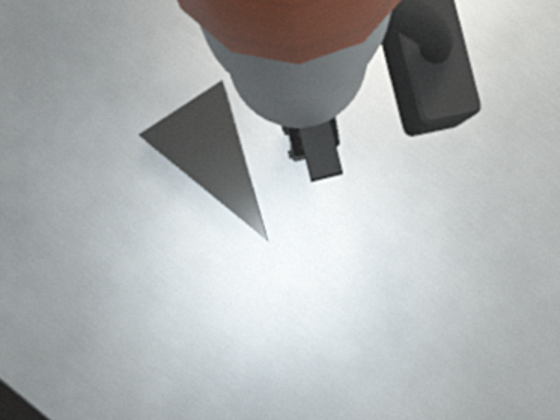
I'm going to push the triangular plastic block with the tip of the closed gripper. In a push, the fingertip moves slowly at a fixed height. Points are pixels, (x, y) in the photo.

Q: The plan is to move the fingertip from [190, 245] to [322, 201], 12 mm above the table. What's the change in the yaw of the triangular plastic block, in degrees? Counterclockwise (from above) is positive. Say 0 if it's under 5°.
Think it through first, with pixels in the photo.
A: In the photo, it goes mostly right.
The center of mass is at [211, 154].
The push's line passes below the center of mass.
Pushing right, below the center of mass, turns it counterclockwise.
Answer: 32
